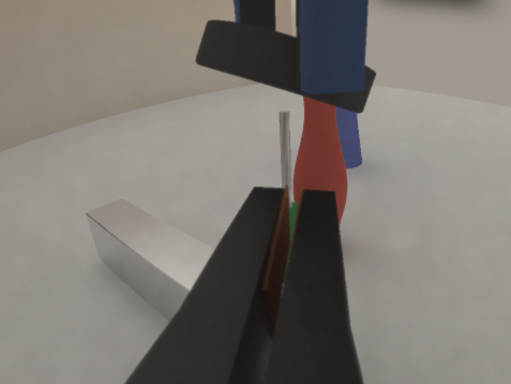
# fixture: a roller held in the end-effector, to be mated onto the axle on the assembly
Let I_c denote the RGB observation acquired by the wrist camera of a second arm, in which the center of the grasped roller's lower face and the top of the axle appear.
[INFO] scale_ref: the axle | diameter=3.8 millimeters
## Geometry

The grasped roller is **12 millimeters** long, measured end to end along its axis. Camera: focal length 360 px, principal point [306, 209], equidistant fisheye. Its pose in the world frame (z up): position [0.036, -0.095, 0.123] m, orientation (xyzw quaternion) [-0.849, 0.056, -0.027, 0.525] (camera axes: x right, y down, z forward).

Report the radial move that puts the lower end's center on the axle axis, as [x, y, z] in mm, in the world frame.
[2.9, 28.6, 0.0]
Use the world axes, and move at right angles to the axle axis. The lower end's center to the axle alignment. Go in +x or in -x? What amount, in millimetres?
+x, 3 mm
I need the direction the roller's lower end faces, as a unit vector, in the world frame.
[-0.34, -0.08, -0.94]
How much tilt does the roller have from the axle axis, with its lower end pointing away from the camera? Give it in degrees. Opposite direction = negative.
-5.9
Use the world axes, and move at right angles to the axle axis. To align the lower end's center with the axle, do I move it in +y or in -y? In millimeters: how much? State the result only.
+y, 29 mm
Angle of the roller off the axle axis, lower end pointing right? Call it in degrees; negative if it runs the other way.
-19.4
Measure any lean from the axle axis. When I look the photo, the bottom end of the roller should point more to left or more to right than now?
right
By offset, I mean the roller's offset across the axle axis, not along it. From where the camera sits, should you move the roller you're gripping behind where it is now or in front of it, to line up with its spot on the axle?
Behind
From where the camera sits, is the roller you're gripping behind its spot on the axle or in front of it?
In front
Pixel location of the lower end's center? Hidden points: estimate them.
[279, 86]
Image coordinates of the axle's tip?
[284, 111]
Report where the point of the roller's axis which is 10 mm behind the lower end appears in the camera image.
[290, 52]
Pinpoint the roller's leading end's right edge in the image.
[359, 113]
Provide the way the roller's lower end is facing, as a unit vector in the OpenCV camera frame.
[-0.31, 0.90, 0.31]
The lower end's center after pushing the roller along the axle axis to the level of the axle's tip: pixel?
[280, 131]
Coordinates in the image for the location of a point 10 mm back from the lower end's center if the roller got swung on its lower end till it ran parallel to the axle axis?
[278, 51]
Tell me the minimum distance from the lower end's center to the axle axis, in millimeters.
29 mm
